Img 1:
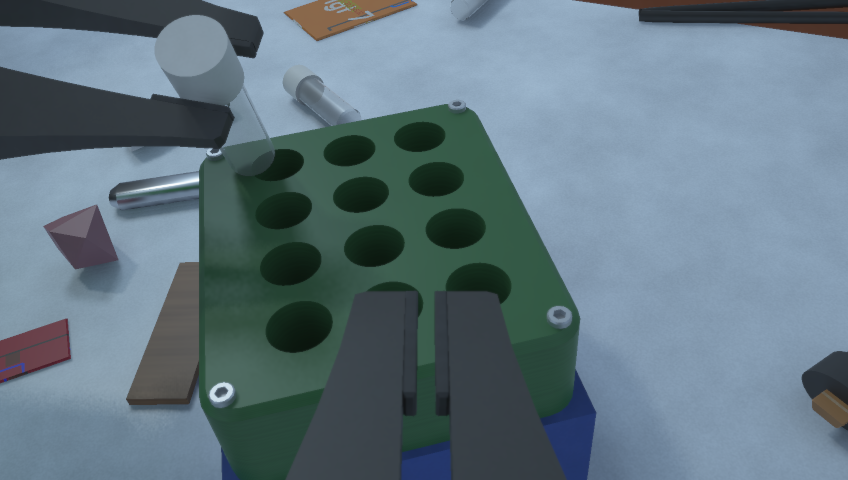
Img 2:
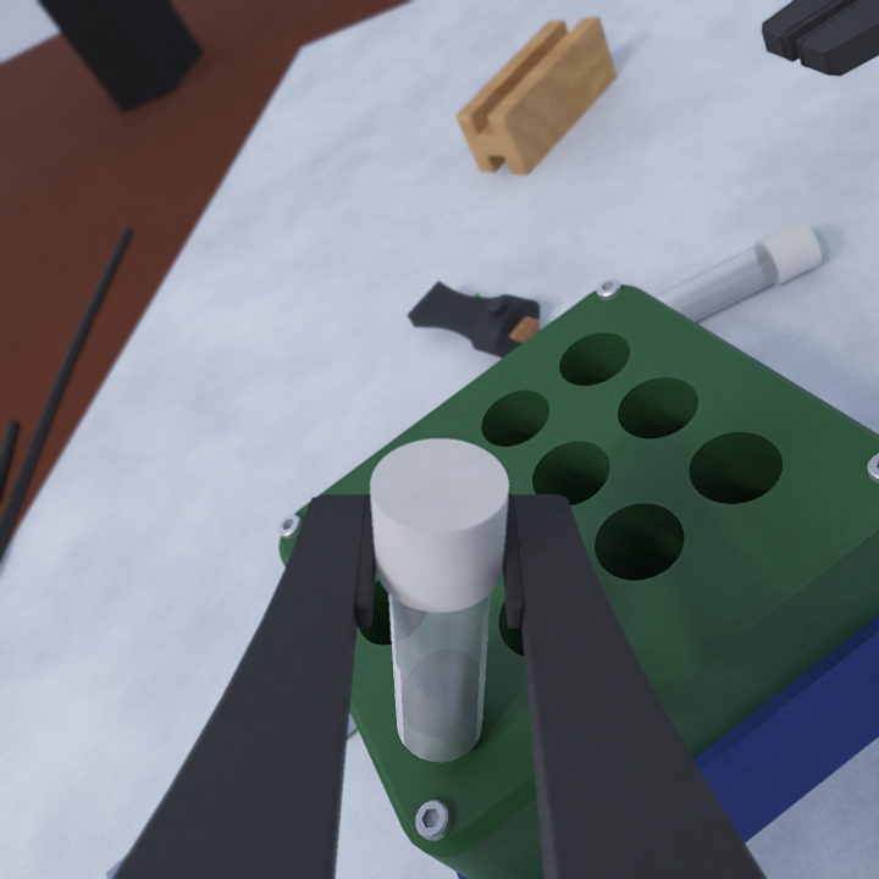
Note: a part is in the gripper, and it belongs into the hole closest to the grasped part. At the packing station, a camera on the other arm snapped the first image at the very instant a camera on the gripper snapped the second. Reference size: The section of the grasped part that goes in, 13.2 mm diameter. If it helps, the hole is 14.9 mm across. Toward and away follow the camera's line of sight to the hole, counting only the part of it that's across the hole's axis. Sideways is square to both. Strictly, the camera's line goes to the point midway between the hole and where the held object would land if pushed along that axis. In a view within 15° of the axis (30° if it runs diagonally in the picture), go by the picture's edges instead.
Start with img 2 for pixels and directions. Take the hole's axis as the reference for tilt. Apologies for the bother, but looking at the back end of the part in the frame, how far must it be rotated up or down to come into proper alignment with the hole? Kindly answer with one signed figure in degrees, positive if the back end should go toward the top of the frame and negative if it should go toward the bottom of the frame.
-24°

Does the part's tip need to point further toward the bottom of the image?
No

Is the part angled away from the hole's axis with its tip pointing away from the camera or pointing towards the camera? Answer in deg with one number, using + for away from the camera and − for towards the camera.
11

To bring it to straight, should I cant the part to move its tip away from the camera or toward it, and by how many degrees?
Tip toward the camera, 11°

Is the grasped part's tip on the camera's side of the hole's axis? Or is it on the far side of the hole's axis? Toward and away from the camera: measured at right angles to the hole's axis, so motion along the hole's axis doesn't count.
Camera's side

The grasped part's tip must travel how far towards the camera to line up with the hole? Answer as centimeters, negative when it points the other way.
-0.55
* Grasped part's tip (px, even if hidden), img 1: [252, 156]
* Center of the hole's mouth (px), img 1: [277, 164]
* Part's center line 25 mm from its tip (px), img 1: [226, 109]
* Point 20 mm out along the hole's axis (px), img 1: [261, 103]
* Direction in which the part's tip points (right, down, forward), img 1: [0.04, 0.36, 0.93]
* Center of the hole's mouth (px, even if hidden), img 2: [441, 691]
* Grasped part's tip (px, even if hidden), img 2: [439, 725]
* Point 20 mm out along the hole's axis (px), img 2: [385, 637]
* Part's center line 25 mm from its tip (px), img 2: [439, 624]
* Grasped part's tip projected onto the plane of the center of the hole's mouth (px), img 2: [446, 731]
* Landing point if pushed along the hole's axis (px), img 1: [254, 163]
